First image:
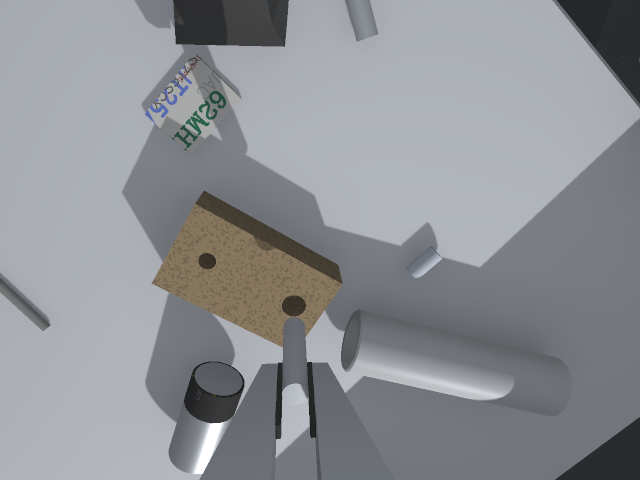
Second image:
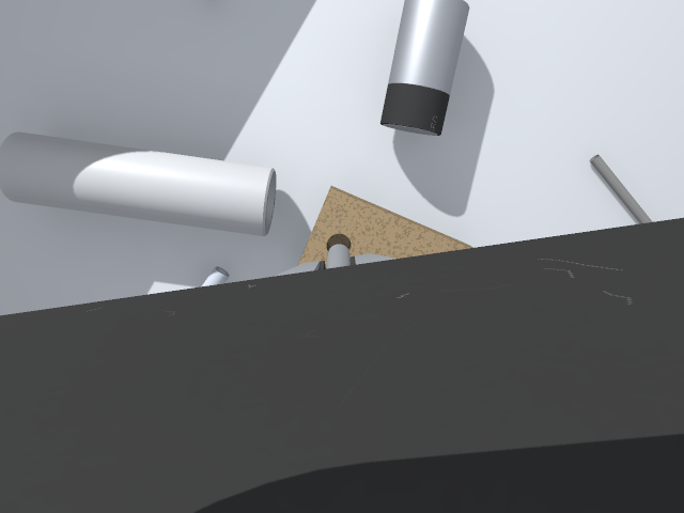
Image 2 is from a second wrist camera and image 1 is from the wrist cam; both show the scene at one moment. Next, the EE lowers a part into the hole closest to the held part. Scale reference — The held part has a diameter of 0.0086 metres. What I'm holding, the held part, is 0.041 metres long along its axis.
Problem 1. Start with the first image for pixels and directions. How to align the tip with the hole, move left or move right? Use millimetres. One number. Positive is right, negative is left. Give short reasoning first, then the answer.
Tip at [294, 326], hole at [293, 305]
Gap along the axis ≈ 17.9 mm
Pushed straight in, it lands at [294, 304]
Its miss has a component of 0.1 px right
Scale that way ≈ 2.29 px/mm
Offset = 0.1 / 2.29 = 0.0 mm
=> 0.0
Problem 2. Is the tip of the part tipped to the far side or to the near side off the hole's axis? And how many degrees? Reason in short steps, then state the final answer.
If it were straight, the part would be seen about 32° from end-on
It's seen about 32° from end-on
Its tail end leans 32 - 32 = 0°
=> 0°
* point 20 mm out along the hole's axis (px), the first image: [294, 330]
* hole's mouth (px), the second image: [338, 245]
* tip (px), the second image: [338, 254]
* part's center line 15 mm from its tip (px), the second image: [338, 262]
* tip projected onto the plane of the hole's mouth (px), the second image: [338, 247]
